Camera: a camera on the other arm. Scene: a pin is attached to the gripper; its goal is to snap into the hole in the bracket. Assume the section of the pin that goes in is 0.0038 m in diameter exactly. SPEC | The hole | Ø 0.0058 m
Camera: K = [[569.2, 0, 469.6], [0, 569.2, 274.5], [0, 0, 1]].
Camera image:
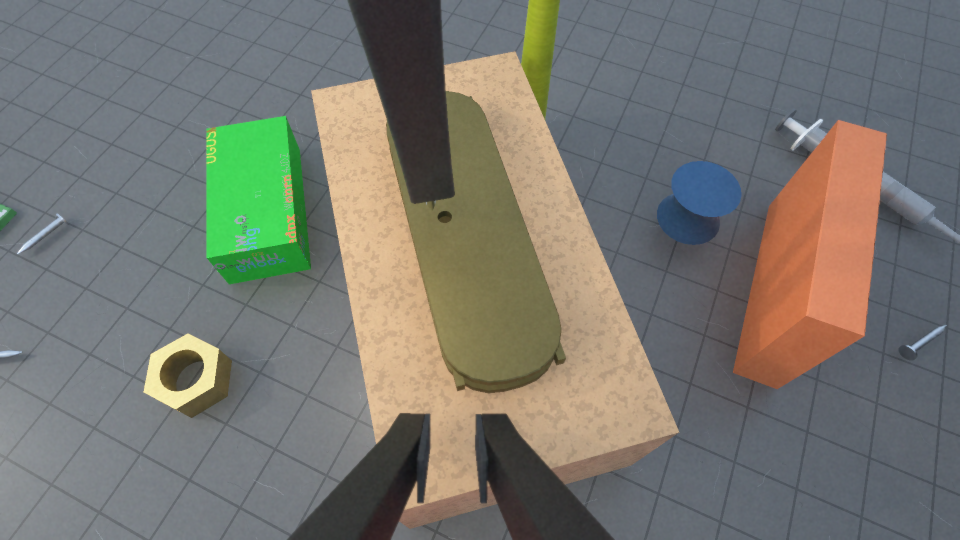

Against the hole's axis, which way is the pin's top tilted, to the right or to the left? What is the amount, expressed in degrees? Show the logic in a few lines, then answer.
Leading end at (432, 210)
10 mm back along its center line: (429, 197)
If it were straight, that would be at (430, 195)
The difference has a component of 1.2 px to the left
At about 2.6 px/mm, that's 1.2 / 2.6 = 0.5 mm
Its top leans asin(0.5 / 10) = 3° that way, so its leading end points to the right
=> 3° left
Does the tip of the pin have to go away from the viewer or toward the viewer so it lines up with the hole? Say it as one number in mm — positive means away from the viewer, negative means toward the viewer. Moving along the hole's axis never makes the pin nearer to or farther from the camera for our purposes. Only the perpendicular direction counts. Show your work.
Leading end at (432, 210), hole at (444, 216)
Gap along the axis ≈ 0.7 mm
Pushed straight in, it lands at (432, 211)
Its miss has a component of 6.9 px away from the viewer
Scale that way ≈ 2.08 px/mm
Offset = 6.9 / 2.08 = 3.3 mm
=> -3.3
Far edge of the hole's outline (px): (444, 210)
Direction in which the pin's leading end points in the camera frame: [0.04, 0.38, 0.93]
